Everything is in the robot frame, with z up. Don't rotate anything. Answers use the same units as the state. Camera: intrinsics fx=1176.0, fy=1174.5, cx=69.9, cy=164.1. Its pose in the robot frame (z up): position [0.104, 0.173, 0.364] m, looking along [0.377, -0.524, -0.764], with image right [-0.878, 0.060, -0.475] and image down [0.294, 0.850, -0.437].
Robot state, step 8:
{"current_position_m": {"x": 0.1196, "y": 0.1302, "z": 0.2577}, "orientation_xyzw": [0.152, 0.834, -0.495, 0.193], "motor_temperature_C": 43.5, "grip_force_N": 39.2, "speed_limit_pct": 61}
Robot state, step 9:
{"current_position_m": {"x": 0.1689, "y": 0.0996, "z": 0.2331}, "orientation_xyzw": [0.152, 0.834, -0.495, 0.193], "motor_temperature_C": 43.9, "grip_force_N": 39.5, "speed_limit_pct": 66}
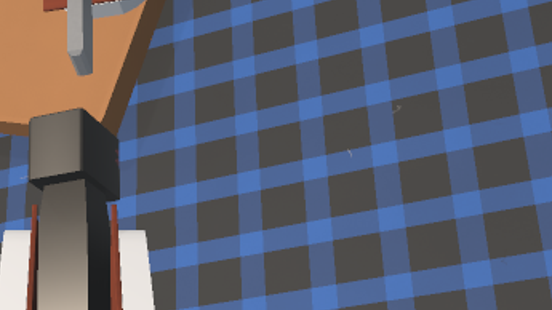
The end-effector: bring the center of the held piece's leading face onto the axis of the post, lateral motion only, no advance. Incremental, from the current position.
{"x": 0.0012, "y": 0.0000, "z": -0.0039}
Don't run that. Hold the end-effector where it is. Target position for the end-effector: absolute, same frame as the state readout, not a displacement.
{"x": 0.1689, "y": 0.0996, "z": 0.2331}
